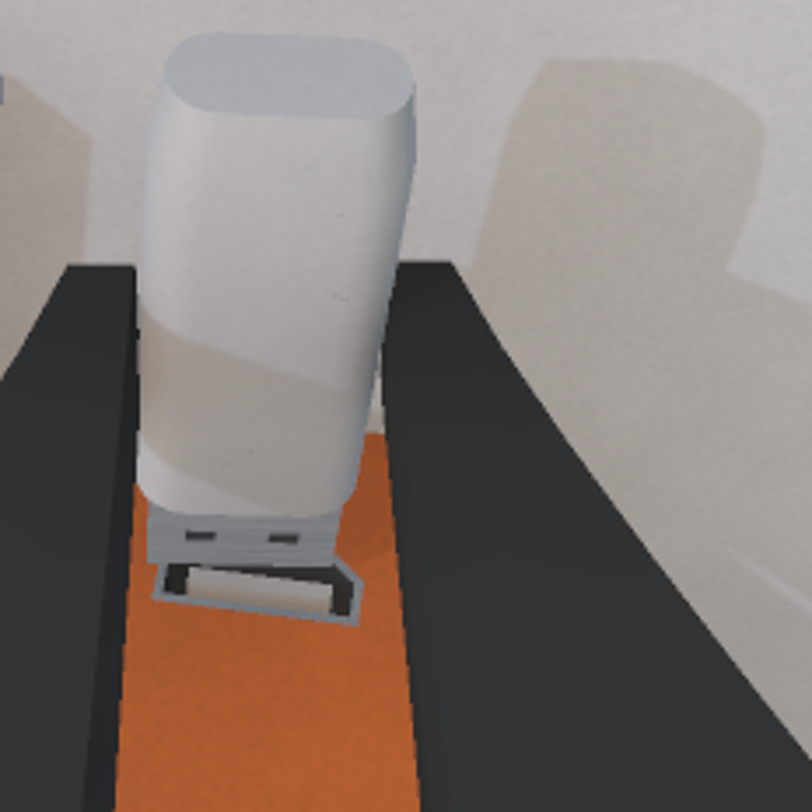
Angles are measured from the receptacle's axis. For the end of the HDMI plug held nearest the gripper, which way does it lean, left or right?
right

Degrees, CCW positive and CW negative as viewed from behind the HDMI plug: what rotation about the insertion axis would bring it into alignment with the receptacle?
-8.5°

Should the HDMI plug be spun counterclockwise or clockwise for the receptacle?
Clockwise

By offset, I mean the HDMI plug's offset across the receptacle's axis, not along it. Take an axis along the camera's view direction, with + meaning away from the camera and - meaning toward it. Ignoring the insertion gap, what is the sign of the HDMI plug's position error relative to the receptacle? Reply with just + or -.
+

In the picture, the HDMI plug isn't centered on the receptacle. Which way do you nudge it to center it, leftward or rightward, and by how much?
Rightward, 2 mm

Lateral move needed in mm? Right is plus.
2 mm
